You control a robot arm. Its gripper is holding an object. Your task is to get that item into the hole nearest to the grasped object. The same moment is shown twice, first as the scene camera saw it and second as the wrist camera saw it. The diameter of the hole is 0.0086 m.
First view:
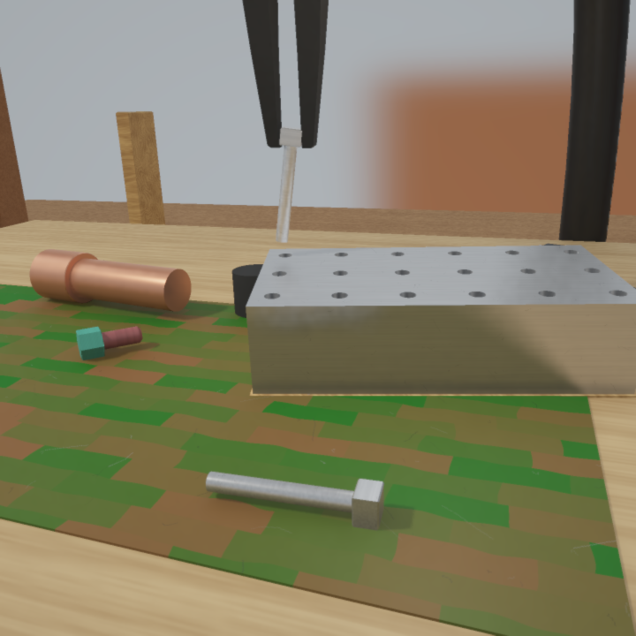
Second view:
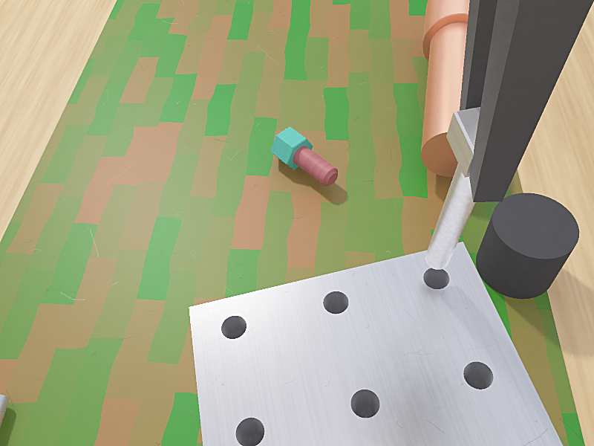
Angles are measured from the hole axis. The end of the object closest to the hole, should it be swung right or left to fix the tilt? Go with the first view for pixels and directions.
It should be swung right.
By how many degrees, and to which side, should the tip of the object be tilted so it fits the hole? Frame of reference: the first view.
8.2° to the right
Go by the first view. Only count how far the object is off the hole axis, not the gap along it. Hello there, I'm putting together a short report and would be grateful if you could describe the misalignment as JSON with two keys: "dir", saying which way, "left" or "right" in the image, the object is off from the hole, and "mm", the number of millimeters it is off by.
{"dir": "left", "mm": 1.7}
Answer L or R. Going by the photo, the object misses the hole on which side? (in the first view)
L
